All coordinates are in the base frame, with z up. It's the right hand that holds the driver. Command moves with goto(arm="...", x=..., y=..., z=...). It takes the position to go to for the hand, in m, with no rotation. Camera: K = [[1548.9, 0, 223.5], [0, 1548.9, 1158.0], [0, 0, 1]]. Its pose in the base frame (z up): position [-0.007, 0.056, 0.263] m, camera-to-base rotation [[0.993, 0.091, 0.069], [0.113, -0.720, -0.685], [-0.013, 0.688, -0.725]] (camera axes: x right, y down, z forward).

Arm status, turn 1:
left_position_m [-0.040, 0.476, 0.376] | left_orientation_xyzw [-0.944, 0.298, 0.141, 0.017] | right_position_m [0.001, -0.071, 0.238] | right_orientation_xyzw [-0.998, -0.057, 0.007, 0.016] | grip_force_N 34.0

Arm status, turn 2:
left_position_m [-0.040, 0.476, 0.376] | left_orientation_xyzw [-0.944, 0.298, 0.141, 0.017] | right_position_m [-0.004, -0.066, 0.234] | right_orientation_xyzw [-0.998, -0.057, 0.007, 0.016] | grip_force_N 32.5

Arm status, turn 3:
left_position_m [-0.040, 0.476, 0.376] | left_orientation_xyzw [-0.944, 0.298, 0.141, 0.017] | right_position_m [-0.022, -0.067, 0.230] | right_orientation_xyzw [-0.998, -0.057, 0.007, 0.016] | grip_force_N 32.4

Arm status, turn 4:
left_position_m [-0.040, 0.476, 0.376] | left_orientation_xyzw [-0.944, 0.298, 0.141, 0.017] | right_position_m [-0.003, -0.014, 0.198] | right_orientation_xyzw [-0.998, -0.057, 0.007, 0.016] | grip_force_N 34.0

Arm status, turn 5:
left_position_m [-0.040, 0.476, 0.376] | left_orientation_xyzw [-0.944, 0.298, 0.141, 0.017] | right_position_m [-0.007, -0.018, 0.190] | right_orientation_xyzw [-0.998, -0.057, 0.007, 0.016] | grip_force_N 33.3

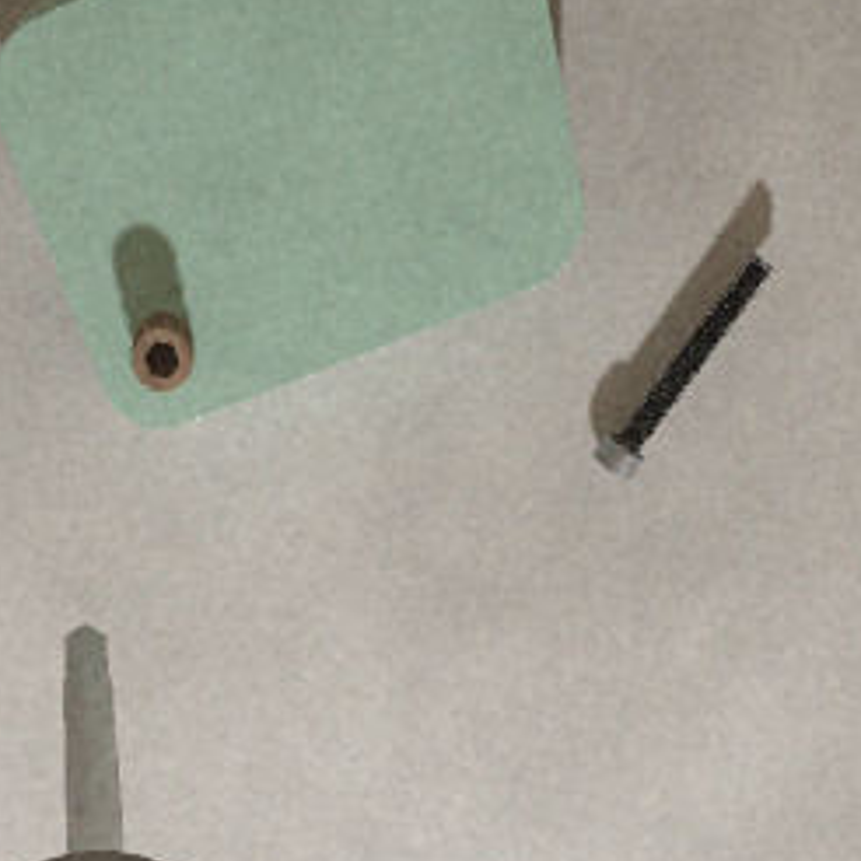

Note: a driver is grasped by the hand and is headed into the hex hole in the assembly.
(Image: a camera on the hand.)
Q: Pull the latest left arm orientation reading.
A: [-0.944, 0.298, 0.141, 0.017]
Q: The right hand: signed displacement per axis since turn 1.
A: [-0.008, 0.053, -0.048]
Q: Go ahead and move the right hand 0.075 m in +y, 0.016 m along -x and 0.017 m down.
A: goto(arm="right", x=-0.023, y=0.057, z=0.173)
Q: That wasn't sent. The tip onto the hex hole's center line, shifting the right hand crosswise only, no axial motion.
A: goto(arm="right", x=-0.003, y=-0.013, z=0.190)
